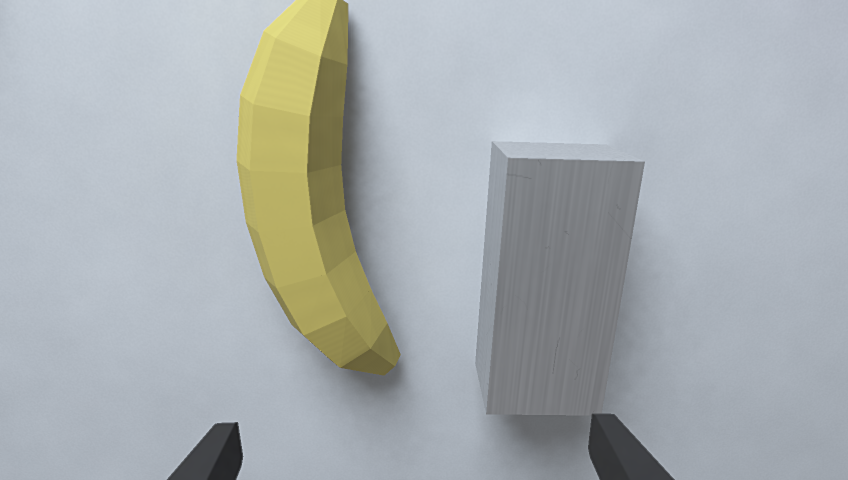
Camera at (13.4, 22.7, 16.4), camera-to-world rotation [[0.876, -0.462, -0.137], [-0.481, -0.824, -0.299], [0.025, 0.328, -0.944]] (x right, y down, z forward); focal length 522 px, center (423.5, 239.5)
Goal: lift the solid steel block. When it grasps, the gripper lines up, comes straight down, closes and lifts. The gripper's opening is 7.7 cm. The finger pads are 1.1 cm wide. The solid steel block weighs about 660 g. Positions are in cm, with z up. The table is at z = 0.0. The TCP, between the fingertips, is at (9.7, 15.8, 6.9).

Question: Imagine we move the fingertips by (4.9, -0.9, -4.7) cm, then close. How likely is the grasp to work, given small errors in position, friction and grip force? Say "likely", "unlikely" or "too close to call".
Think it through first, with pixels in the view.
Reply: Open fingertips: (443, 282) and (700, 277)
Their height above the table: 2.2 cm
Way in: clear.
The fingers overlap it by 0.7 cm from their tips.
Width at the pads: 3.6 cm
Once gripped, the pads press on it head-on.
Weight: about 660 g
Center of mass: (546, 278), 0.3 cm horizontally from the middle of where it's gripped
The pads can hold that.
Answer: likely

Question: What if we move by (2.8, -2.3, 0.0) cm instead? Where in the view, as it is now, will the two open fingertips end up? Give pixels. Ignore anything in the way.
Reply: (403, 460) and (741, 451)

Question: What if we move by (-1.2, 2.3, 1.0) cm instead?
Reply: (102, 416) and (505, 407)

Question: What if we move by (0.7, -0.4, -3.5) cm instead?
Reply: (306, 356) and (577, 350)

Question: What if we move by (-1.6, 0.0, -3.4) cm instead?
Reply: (231, 380) and (501, 374)
